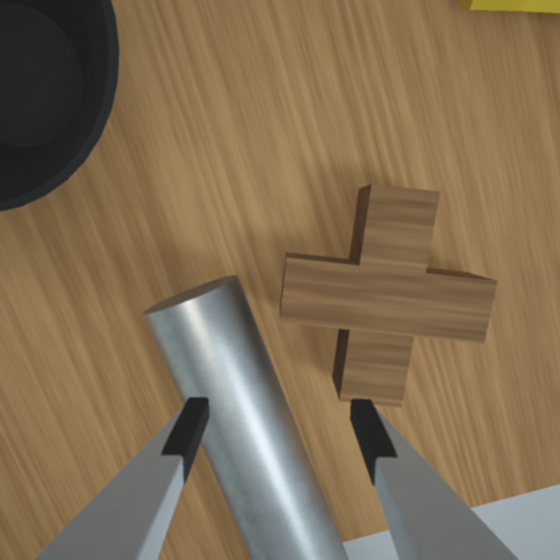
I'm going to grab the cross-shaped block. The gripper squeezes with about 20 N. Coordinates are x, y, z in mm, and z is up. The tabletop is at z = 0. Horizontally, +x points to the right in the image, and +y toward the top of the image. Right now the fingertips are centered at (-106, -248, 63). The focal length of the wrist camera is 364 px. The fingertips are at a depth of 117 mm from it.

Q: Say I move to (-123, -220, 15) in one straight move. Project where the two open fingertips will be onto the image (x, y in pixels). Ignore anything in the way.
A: (191, 293) and (293, 294)

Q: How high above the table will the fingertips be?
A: 15 mm

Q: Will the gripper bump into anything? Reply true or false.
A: true
